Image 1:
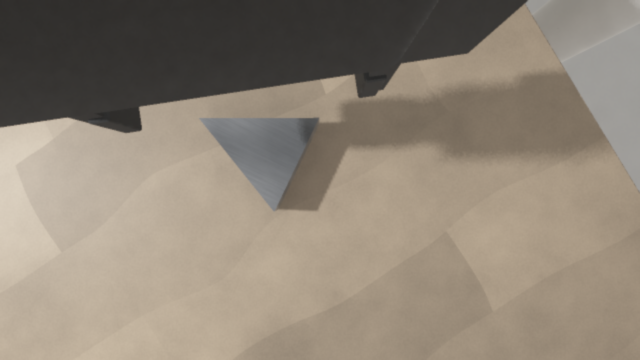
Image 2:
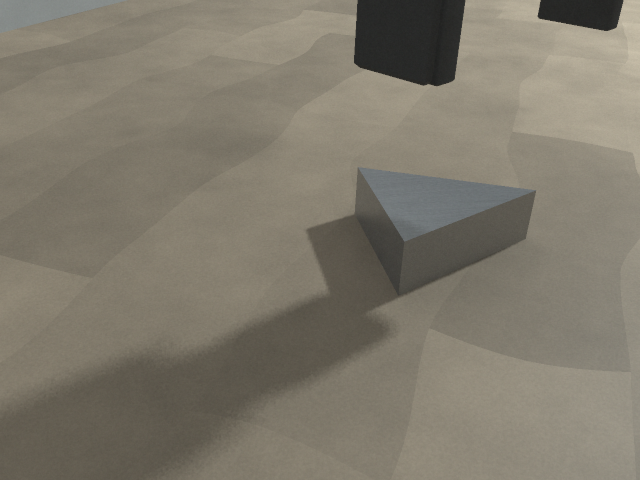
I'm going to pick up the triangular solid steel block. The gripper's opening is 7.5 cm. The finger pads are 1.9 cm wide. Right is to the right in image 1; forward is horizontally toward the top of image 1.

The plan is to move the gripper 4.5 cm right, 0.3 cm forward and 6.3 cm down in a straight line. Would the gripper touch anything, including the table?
Yes.
